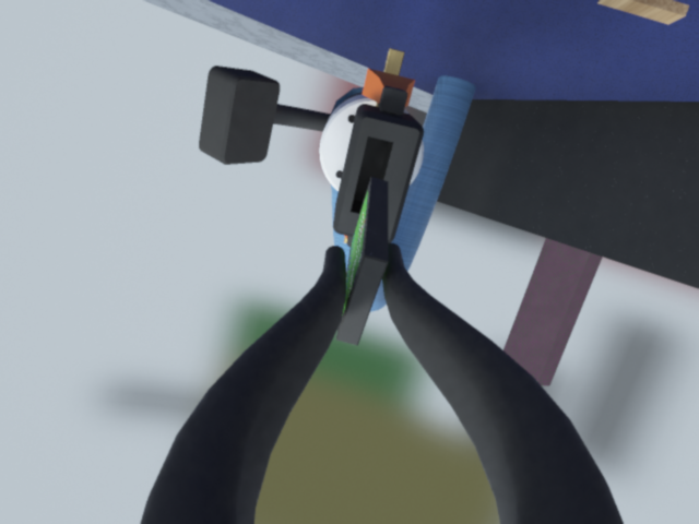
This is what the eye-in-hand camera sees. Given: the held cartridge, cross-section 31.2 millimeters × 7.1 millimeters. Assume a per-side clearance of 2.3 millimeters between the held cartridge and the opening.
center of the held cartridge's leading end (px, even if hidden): (368, 213)
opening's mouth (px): (371, 178)
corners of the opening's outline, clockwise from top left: (368, 136), (393, 142), (374, 216), (350, 211)
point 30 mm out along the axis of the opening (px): (374, 195)
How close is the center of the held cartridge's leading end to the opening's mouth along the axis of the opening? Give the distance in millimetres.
Can't tell exactly from nearly end-on: probably 11 to 35 mm. A side view would settle it.
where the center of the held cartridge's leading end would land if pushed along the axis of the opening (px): (367, 195)
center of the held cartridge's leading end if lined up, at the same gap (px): (373, 194)
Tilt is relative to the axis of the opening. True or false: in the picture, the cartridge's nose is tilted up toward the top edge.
True
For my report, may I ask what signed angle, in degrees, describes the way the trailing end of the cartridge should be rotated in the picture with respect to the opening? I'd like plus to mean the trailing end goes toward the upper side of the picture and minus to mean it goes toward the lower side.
+6°
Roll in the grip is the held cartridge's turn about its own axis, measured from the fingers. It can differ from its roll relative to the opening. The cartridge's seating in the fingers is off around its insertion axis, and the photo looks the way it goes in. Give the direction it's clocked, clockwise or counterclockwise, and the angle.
clockwise, 18°
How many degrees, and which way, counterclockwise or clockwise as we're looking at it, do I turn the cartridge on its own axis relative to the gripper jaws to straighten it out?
18 degrees counterclockwise
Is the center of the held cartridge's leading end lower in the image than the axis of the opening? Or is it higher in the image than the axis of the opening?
lower
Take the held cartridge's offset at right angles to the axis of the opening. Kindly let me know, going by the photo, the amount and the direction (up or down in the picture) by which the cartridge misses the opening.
Down, 8 mm
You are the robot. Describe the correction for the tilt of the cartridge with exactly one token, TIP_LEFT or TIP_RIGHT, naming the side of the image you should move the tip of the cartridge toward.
TIP_LEFT
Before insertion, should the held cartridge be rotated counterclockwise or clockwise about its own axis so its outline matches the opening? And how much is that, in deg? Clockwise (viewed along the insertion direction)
3° counterclockwise
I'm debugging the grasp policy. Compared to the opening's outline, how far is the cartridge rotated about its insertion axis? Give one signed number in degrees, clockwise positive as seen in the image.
3°
